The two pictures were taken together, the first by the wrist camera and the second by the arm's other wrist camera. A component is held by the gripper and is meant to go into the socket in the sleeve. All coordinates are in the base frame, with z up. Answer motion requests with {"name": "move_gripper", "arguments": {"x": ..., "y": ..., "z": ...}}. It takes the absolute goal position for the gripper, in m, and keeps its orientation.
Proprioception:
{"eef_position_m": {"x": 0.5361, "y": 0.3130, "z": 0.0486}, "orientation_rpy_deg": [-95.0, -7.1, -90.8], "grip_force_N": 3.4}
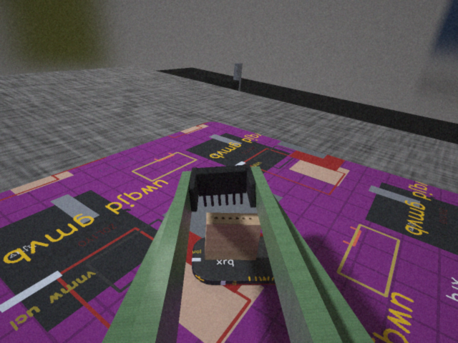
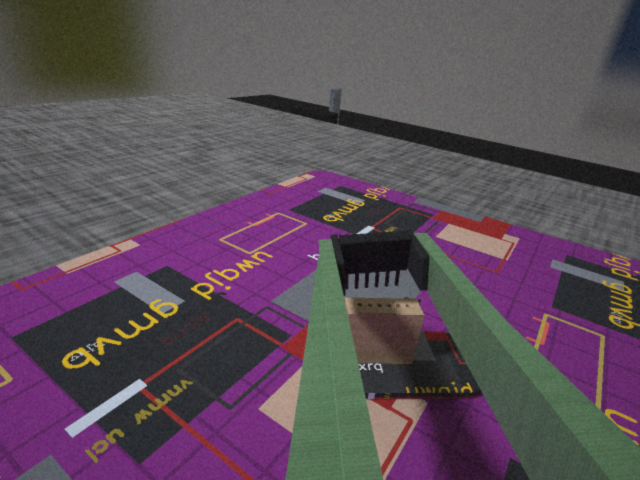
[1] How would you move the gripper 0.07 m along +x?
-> {"name": "move_gripper", "arguments": {"x": 0.6061, "y": 0.3130, "z": 0.0486}}
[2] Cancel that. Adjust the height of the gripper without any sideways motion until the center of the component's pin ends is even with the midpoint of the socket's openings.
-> {"name": "move_gripper", "arguments": {"x": 0.5361, "y": 0.3130, "z": 0.0413}}
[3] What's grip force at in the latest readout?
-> 3.4 N
